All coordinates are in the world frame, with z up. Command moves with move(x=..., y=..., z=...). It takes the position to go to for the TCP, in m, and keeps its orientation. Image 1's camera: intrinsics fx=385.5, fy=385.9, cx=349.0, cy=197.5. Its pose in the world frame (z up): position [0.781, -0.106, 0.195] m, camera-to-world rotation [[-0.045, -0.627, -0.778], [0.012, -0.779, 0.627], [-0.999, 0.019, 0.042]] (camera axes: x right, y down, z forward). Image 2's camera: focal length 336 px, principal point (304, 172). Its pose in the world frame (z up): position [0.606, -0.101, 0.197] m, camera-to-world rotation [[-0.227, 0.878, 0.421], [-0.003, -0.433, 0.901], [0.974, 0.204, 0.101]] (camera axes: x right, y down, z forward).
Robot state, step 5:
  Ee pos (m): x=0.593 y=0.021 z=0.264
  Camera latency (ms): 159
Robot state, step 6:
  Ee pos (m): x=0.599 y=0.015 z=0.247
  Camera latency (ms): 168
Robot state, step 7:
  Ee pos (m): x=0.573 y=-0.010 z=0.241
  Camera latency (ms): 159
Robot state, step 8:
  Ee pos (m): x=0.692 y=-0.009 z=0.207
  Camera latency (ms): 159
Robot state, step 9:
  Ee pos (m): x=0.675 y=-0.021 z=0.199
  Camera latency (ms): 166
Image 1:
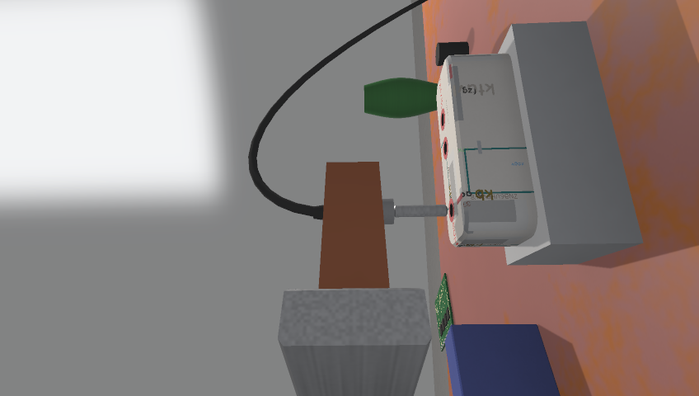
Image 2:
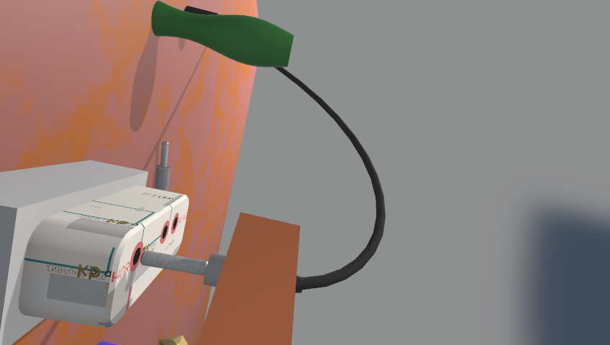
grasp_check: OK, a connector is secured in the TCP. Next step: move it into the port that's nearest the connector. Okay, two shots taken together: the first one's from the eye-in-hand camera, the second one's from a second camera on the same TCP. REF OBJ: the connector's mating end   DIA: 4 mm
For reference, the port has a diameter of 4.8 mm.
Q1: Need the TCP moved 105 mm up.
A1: move(x=0.675, y=-0.021, z=0.304)
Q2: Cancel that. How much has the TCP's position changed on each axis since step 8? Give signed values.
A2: x=-0.017 y=-0.012 z=-0.008
